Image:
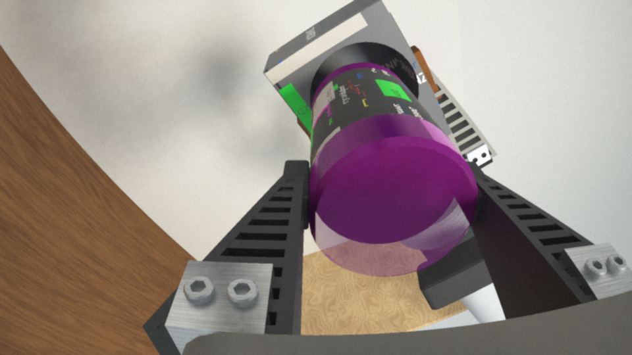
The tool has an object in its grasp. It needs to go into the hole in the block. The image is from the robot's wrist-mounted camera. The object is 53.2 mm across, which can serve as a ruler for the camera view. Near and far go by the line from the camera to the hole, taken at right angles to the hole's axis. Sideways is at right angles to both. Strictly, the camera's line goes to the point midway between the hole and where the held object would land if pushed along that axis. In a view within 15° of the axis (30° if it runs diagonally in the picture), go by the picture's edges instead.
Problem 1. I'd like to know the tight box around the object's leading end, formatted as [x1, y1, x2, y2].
[315, 65, 405, 150]
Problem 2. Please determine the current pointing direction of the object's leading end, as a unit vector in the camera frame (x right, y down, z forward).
[0.00, -0.52, 0.86]
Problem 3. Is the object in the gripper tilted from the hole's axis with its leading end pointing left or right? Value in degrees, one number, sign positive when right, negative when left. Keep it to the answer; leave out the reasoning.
1
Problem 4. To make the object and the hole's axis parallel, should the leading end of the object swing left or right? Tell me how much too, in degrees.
left, 1°
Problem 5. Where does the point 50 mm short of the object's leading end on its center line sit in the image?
(375, 151)
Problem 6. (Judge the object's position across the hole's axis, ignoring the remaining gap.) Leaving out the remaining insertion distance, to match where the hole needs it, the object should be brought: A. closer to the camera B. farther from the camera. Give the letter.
A
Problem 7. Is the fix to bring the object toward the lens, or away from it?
Toward the lens, 4 mm.
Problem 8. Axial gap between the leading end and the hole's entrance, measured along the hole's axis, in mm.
4 mm
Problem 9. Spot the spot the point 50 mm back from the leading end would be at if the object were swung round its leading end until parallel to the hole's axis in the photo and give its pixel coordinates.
(380, 156)
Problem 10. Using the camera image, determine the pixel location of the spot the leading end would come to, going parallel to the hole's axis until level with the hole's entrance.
(360, 106)
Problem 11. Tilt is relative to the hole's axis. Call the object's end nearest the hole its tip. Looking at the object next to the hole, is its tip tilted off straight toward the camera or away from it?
Its tip is tilted off away from the camera.
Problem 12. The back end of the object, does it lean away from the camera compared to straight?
No
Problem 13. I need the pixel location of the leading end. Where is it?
(361, 109)
